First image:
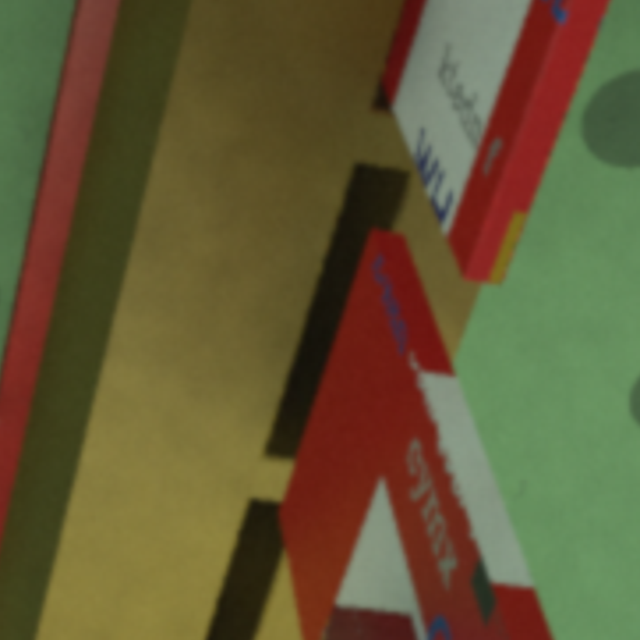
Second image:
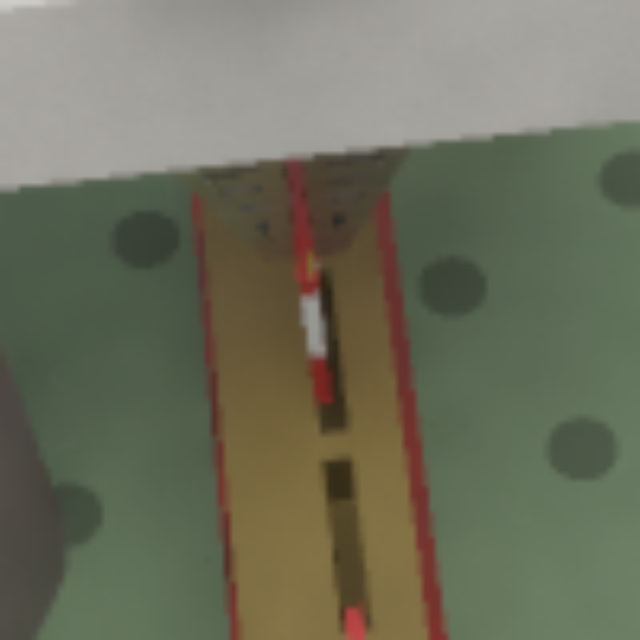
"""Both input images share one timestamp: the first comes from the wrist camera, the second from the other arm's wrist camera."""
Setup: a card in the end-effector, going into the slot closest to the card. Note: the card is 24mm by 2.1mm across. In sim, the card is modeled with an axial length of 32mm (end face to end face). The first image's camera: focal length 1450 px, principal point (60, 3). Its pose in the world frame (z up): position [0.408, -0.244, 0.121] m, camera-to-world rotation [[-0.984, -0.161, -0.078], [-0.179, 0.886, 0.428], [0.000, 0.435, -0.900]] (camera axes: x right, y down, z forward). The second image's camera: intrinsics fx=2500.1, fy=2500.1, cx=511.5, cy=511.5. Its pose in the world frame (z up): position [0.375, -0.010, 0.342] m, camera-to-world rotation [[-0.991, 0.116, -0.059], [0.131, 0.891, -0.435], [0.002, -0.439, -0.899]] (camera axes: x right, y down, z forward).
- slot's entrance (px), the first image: (334, 323)
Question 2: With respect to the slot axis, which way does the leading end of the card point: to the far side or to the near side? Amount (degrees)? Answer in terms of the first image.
0°
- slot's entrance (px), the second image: (324, 350)
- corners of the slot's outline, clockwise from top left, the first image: (356, 164), (412, 173), (314, 465), (263, 457)
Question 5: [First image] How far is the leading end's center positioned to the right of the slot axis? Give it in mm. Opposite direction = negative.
-1
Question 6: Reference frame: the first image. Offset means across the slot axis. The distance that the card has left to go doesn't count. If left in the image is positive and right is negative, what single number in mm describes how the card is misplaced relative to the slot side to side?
+1 mm
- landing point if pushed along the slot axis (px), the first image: (322, 320)
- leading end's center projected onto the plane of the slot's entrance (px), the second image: (318, 350)
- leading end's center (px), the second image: (315, 328)
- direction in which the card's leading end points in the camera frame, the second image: [0.00, 0.44, 0.90]
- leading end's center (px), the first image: (337, 378)
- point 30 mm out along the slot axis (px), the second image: (309, 234)
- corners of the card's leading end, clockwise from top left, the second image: (299, 255), (314, 253), (332, 404), (316, 405)
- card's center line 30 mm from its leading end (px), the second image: (299, 208)
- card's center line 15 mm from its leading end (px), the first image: (383, 554)
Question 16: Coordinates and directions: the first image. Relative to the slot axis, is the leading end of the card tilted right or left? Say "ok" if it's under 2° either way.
ok
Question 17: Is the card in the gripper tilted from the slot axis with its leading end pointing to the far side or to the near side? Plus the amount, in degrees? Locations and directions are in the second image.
0°
